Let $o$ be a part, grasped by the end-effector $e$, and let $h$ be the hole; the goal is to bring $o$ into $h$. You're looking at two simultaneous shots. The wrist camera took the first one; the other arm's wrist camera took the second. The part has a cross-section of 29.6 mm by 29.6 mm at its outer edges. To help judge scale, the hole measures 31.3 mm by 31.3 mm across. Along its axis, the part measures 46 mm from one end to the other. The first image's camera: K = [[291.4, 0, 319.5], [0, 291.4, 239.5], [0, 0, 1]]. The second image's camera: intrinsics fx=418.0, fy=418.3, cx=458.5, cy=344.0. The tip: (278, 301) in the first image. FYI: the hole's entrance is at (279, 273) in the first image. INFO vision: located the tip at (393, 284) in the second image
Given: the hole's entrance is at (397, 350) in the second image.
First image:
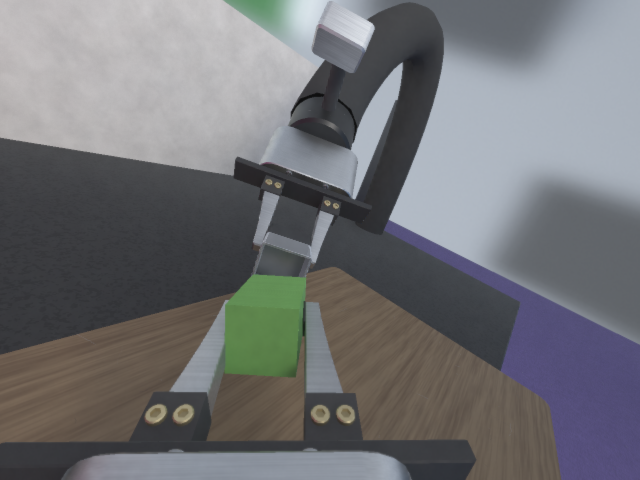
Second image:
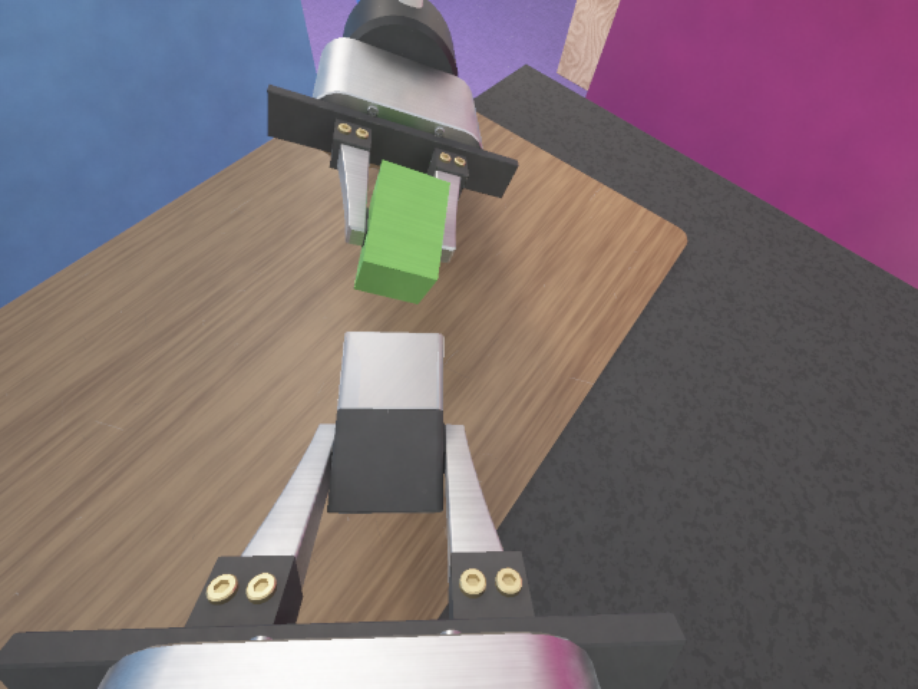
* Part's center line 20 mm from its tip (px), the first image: (272, 315)
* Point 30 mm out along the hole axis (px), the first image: (275, 293)
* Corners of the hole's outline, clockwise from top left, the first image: (263, 244), (309, 259), (294, 300), (249, 286)
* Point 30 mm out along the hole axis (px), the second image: (400, 282)
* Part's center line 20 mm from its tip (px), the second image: (400, 242)
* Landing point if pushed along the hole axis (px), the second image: (389, 353)
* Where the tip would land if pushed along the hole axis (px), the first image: (282, 279)

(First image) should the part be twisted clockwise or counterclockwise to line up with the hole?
clockwise

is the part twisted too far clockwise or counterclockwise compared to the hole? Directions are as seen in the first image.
counterclockwise

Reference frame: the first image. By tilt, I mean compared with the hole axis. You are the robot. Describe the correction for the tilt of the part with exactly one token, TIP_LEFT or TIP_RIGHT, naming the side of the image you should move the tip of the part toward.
TIP_LEFT

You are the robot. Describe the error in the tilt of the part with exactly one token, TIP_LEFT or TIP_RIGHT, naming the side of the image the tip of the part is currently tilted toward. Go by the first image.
TIP_RIGHT

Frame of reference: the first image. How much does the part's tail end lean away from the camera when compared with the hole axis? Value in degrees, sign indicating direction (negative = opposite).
-6

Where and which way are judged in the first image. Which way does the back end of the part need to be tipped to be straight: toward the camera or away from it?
The back end needs to be tipped away from the camera.

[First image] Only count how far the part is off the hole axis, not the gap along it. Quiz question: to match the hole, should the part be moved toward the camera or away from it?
Toward it

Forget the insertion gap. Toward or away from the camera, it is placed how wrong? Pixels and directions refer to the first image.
Too far away from the camera

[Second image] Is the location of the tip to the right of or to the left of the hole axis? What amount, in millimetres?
2.8 mm left

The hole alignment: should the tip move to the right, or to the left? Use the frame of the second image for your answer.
Right

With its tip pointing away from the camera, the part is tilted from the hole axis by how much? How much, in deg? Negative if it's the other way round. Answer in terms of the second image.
6

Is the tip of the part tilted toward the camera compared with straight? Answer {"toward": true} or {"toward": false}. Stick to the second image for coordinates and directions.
{"toward": false}
